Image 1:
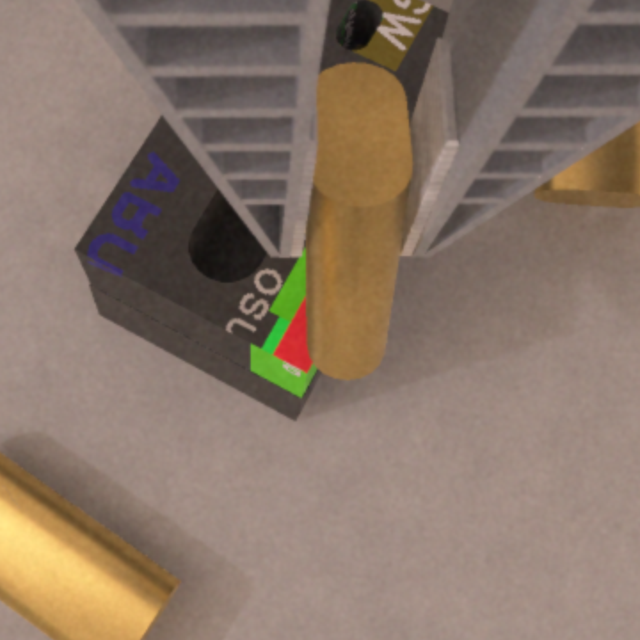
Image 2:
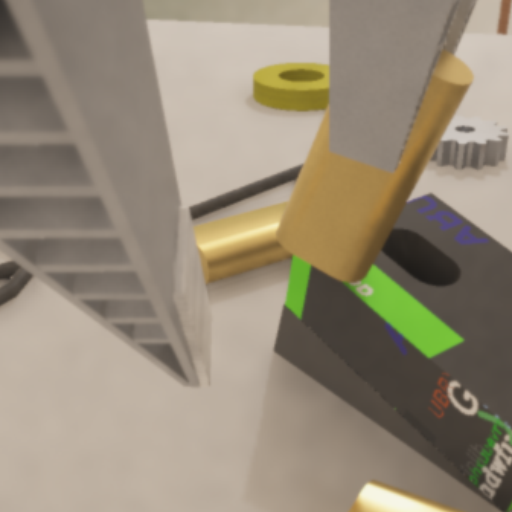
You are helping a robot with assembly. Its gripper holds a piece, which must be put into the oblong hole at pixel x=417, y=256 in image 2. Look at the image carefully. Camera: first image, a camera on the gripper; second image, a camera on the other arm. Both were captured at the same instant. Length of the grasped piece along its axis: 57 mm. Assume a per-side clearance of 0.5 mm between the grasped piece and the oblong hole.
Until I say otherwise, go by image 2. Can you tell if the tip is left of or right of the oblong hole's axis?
left
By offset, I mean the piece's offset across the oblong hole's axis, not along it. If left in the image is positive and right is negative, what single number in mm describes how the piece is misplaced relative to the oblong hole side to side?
+25 mm
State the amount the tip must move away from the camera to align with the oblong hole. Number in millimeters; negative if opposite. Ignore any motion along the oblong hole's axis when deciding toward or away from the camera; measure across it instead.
16
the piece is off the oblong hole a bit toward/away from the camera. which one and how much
toward, 16 mm
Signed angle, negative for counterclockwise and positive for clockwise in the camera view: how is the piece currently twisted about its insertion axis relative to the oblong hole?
-29°
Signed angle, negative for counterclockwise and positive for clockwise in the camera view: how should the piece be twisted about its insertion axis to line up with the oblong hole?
29°
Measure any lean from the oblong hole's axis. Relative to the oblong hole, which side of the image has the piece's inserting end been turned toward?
Left
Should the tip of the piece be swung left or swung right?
It should be swung right.
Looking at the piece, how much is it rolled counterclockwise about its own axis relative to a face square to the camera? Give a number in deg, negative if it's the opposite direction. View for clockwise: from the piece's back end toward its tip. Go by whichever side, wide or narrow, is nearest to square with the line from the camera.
-6
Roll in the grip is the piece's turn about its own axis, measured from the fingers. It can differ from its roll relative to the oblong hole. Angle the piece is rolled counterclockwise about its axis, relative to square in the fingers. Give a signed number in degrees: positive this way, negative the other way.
0
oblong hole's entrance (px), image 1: [241, 222]
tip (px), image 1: [344, 317]
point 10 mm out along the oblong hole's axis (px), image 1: [240, 203]
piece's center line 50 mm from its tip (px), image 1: [355, 161]
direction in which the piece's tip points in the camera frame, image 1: [0.05, 0.52, 0.85]
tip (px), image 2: [322, 251]
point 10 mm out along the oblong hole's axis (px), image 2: [427, 226]
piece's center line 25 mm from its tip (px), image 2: [359, 173]
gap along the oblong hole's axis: 5 mm
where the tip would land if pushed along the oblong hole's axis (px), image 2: [319, 267]
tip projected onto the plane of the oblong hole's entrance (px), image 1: [342, 324]
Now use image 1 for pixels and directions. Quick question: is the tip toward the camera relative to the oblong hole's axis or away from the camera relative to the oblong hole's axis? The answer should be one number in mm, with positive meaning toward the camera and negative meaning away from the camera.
19
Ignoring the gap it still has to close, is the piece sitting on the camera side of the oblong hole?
Yes
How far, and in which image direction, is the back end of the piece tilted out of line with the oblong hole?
4° to the left
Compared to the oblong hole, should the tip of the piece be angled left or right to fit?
Left.
